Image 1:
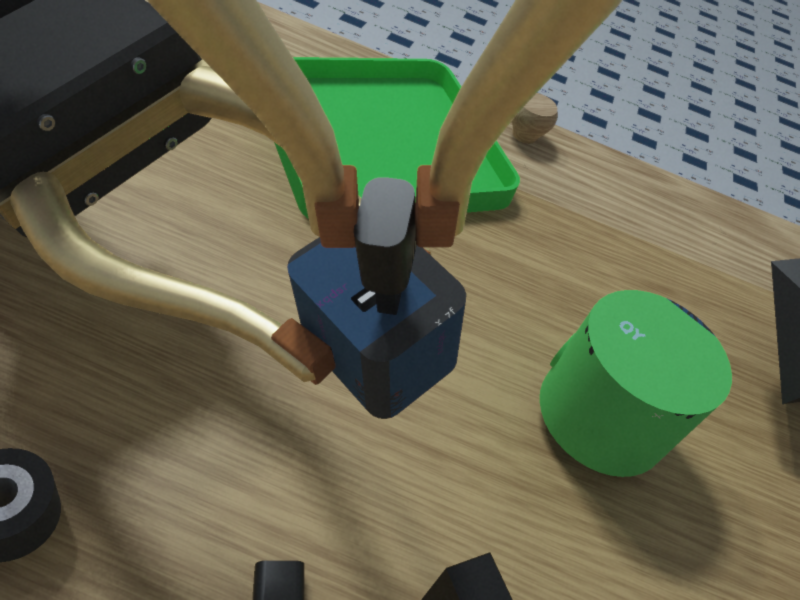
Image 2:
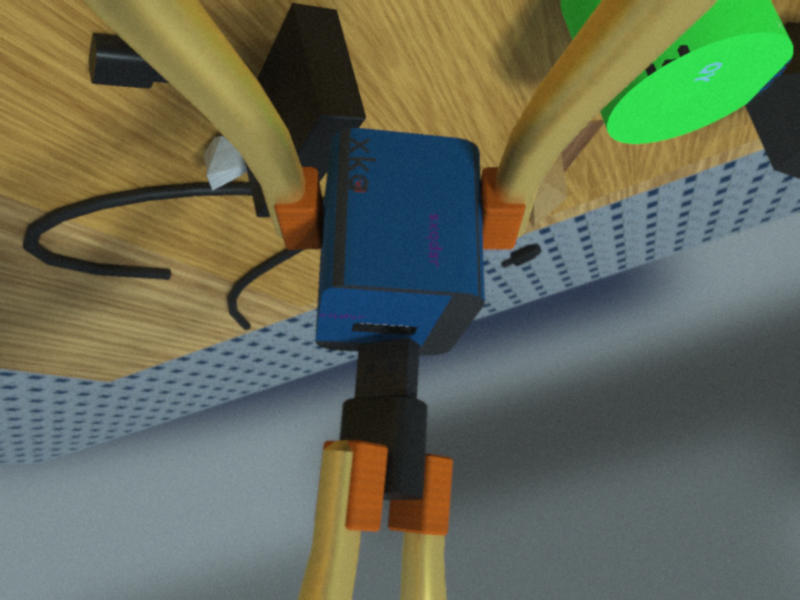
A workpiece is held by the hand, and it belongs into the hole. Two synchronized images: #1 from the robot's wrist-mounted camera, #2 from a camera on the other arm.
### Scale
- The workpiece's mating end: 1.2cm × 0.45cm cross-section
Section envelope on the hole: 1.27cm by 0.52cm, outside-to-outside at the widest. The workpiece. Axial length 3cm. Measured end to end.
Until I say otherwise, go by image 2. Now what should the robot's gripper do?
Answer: Tilt the workpiece's tail end 3 deg right, pivoting on its leading end. Twist it 39 deg clockwise, as seen from its tail end. Move the workpiece 1 mm left and 3 mm toward the camera. Then push it straight in.
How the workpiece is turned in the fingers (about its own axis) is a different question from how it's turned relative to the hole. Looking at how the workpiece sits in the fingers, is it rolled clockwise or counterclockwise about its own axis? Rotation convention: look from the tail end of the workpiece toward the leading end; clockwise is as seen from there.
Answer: Clockwise
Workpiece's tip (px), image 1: (391,291)
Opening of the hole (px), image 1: (378,290)
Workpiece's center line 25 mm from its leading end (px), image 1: (385,225)
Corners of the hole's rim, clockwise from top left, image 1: (349,298), (392,268), (406,282), (363,313)
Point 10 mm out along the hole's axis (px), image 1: (376,265)
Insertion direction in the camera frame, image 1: [0.00, 0.53, 0.85]
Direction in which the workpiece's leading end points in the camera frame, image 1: [0.04, 0.51, 0.86]
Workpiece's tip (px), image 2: (389,343)
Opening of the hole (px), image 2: (384,329)
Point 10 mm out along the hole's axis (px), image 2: (383,378)
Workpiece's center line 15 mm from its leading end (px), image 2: (384,417)
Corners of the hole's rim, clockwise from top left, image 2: (353,322), (418,326), (413,335), (351,331)
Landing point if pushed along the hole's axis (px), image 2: (389,334)
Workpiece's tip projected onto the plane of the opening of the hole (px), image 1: (392,296)
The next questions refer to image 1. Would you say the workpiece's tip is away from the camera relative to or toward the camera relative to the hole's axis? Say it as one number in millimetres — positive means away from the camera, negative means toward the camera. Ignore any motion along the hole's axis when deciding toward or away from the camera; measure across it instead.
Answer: -2
